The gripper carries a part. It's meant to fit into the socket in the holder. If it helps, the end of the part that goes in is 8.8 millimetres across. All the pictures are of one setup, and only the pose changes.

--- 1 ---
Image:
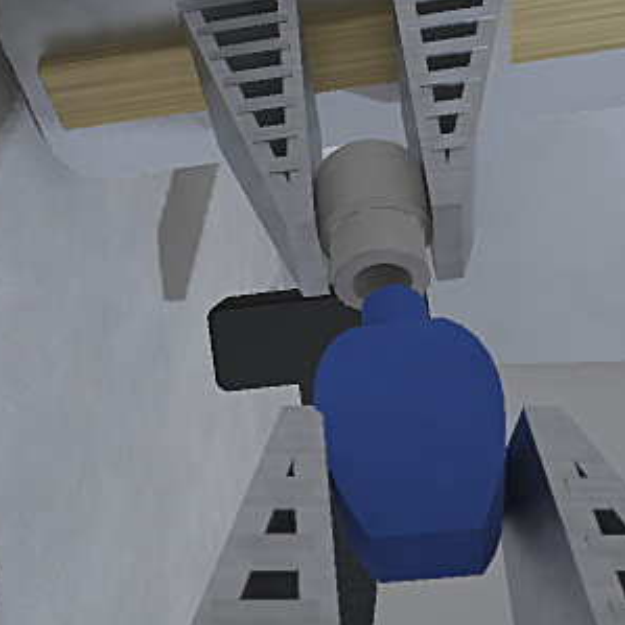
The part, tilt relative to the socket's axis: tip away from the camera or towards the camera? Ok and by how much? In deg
0.0°

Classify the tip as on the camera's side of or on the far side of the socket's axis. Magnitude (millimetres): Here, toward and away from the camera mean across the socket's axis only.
Camera's side, 6 mm

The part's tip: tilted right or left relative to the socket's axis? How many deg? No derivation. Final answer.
0.0°

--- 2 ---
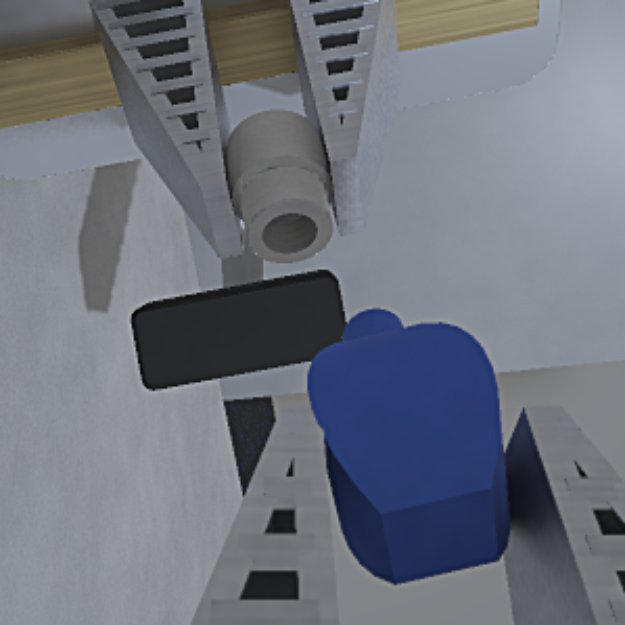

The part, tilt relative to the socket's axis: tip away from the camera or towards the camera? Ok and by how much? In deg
Away, 11.1°

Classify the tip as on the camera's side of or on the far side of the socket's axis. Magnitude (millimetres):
Camera's side, 2 mm

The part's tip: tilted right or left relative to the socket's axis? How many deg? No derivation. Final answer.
Left, 2.1°

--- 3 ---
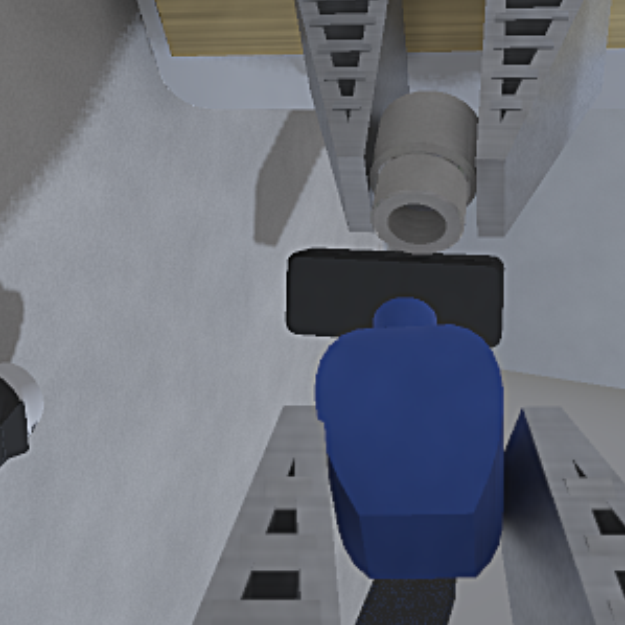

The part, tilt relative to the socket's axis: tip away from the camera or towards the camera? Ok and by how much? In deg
Away, 9.0°

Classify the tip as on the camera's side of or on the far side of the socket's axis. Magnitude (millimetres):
Camera's side, 2 mm

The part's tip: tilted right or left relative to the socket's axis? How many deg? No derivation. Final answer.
Left, 7.9°

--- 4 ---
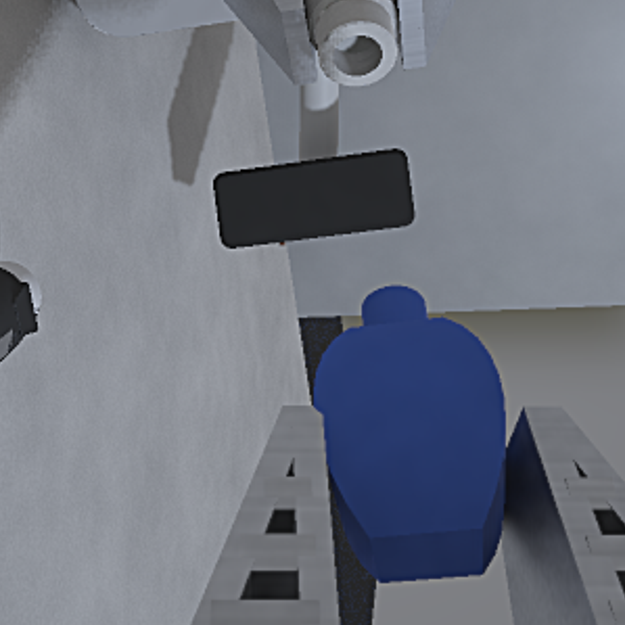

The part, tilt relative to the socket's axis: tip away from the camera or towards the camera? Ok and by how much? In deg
0.0°

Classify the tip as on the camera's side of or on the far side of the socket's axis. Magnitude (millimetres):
0 mm

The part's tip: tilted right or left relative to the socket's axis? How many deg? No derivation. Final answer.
0.0°

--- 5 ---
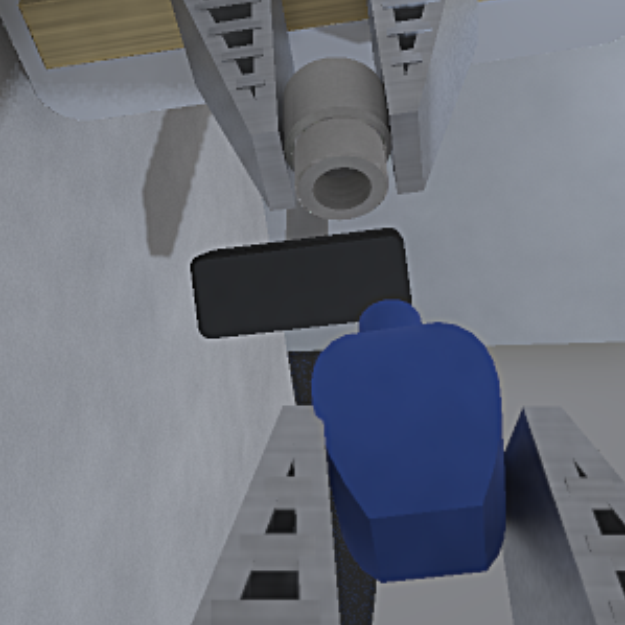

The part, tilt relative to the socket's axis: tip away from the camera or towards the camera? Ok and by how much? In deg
Away, 9.4°

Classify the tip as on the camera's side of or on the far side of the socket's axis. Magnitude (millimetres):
Far side, 4 mm

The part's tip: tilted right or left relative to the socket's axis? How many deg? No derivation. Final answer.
Left, 1.5°

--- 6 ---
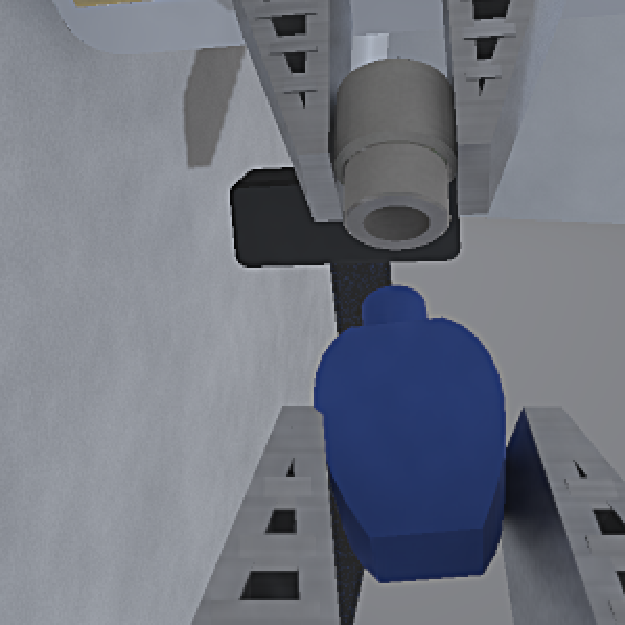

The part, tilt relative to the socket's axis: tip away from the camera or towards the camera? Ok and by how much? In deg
Away, 11.1°

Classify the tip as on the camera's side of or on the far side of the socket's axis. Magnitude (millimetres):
Far side, 5 mm

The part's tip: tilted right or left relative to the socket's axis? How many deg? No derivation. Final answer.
Left, 5.6°

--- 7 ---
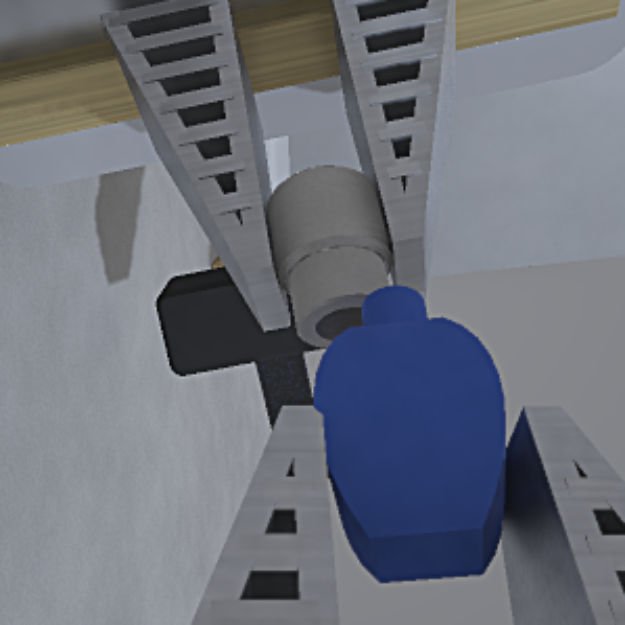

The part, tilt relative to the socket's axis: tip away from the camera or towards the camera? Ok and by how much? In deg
Away, 7.5°

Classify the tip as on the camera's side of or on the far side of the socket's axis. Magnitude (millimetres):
Camera's side, 6 mm

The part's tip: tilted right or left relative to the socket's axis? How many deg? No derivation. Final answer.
Right, 5.1°

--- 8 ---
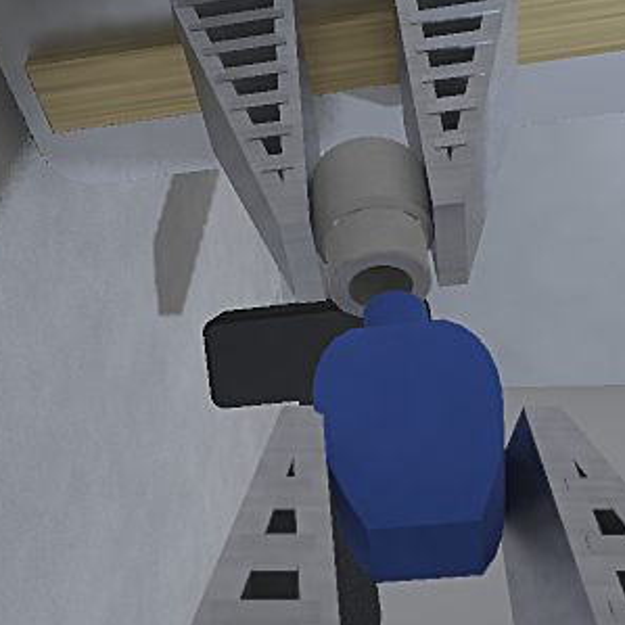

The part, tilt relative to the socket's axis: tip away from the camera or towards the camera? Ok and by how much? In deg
Away, 2.3°

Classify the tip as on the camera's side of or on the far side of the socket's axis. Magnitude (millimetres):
Far side, 1 mm

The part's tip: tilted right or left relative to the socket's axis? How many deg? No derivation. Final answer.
Right, 0.2°
